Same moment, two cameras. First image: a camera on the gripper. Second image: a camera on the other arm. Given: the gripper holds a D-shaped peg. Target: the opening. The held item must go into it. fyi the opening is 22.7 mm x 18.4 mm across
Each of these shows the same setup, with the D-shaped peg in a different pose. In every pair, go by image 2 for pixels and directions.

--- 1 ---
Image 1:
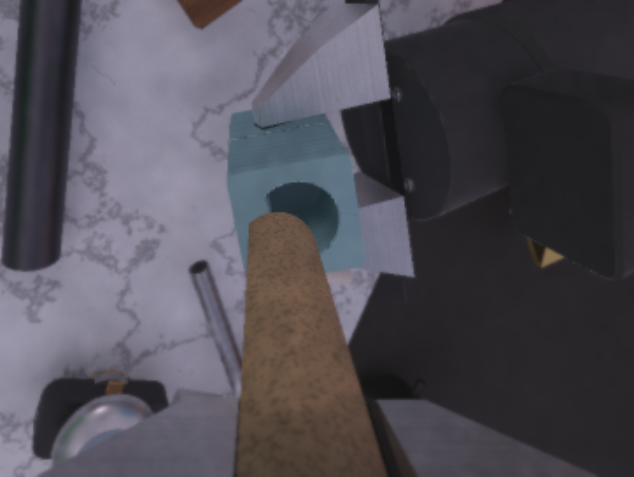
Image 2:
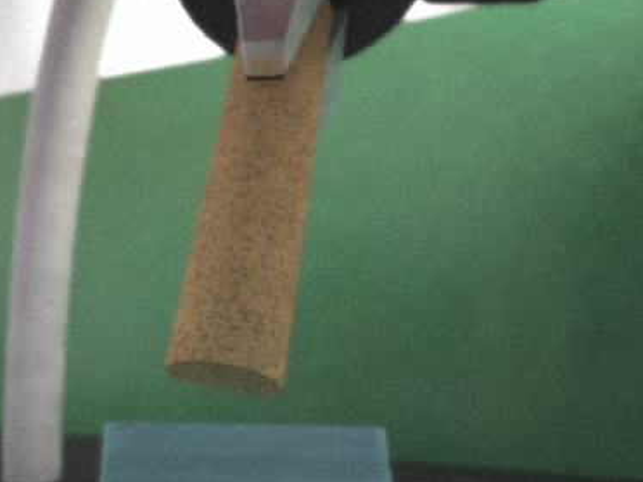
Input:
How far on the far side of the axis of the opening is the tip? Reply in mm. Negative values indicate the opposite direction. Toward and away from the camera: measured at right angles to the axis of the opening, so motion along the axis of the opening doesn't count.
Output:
+6.5
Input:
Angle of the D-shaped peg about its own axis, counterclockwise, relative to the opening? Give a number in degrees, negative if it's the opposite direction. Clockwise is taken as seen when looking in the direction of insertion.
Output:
0.0

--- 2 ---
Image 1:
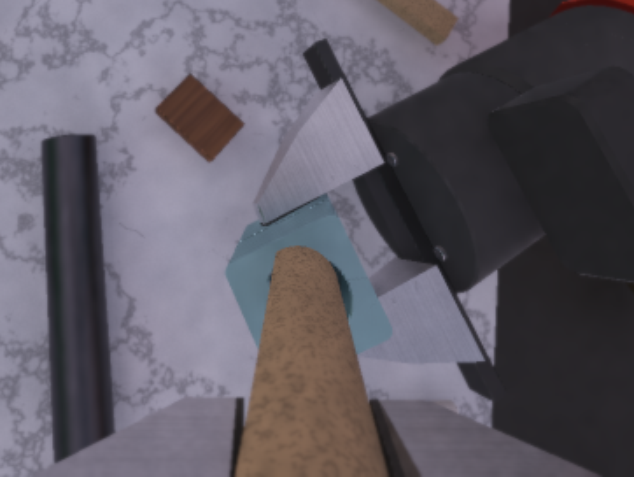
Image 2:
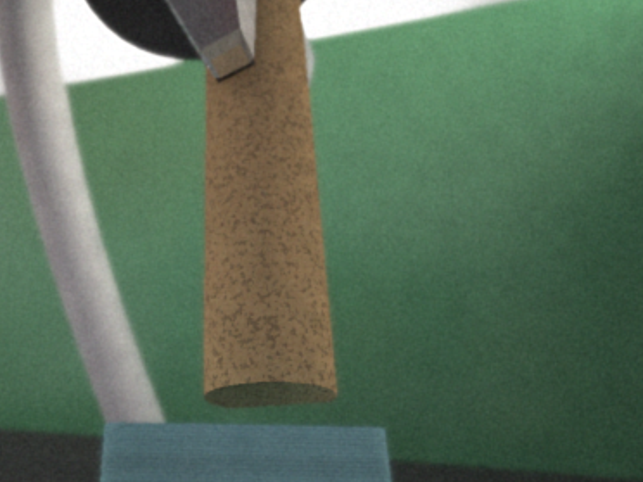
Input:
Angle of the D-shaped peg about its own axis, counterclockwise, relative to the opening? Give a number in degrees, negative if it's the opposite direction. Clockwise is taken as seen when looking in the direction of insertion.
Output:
-27.1

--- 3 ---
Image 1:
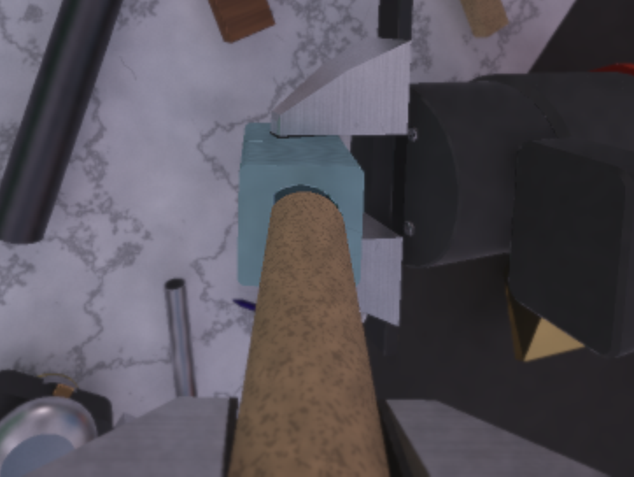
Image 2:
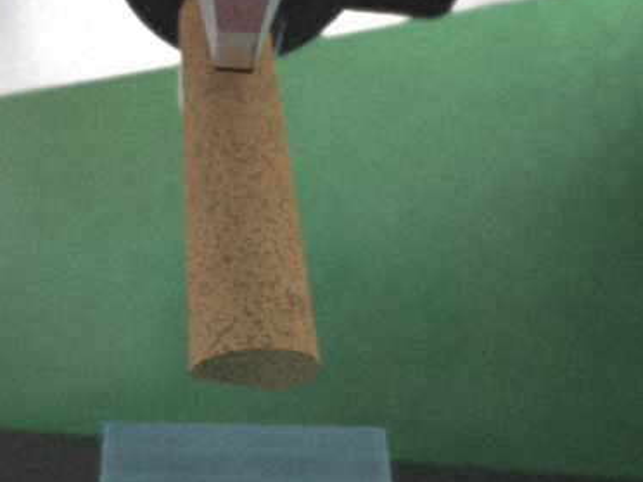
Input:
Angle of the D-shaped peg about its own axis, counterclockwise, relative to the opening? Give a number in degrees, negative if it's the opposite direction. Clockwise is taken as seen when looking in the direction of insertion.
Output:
+22.6

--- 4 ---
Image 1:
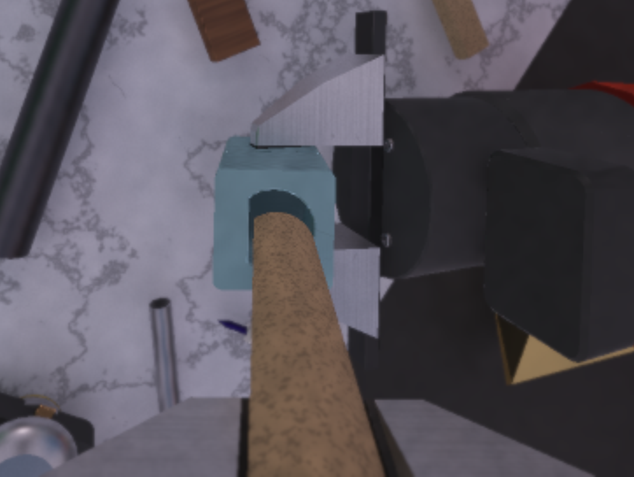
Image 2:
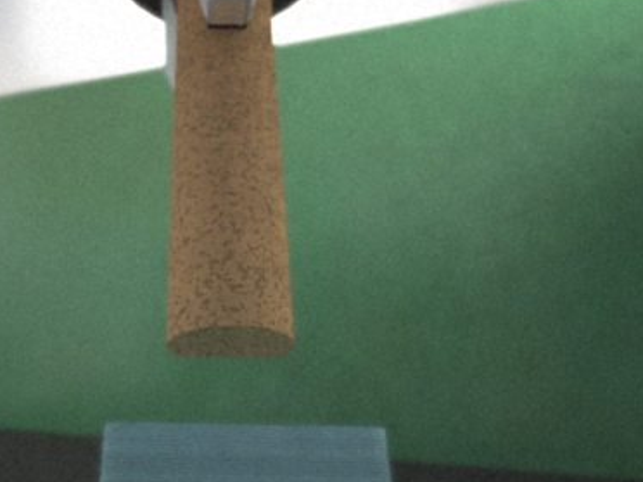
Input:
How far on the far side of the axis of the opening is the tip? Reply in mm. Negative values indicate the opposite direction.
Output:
0.0
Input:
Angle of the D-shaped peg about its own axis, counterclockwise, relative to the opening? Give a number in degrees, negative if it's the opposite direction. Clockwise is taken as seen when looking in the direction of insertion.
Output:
0.0

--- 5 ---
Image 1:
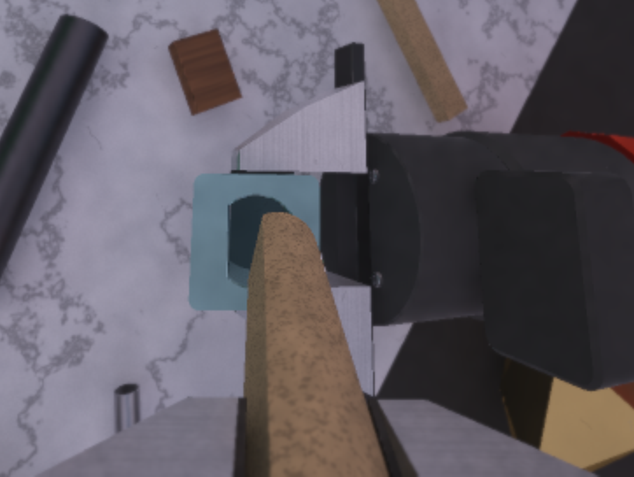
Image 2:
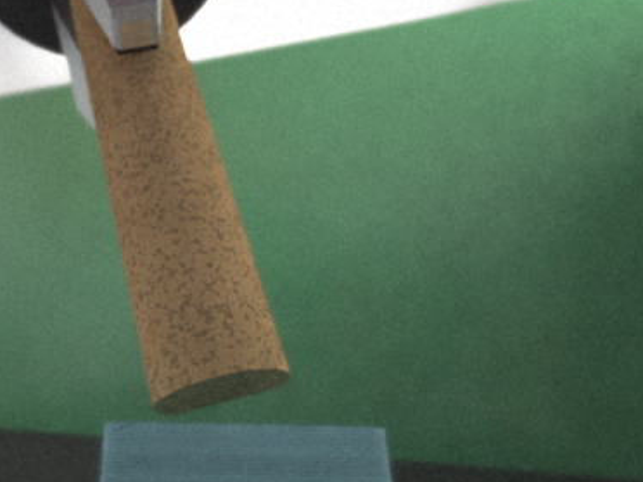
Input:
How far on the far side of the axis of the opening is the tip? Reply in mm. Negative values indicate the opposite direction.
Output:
-5.4
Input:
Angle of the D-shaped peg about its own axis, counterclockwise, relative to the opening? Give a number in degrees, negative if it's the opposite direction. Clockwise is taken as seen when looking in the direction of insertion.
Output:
-11.5
